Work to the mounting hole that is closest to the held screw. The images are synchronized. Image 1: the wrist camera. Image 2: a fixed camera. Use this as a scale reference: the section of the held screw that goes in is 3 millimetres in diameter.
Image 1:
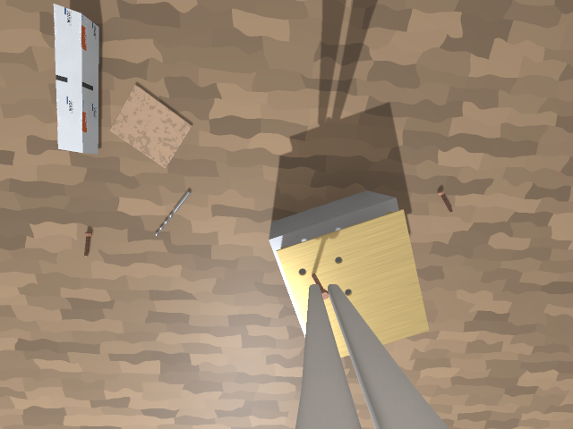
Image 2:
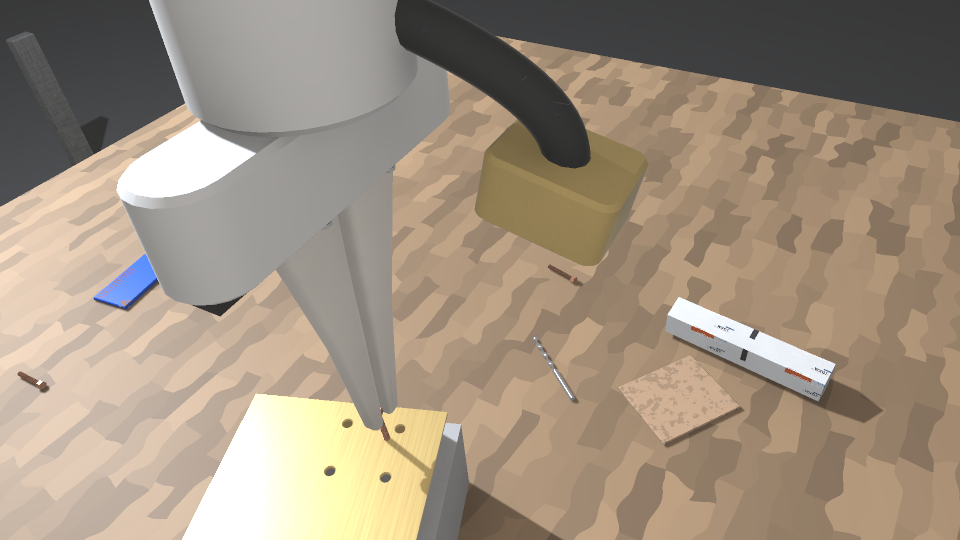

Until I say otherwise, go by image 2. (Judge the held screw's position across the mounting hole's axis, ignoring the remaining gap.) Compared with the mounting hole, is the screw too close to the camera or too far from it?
Too close

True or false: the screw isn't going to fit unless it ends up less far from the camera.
False

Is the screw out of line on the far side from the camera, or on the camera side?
On the camera side, 3.7 mm.

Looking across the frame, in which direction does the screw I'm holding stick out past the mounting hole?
To the left.
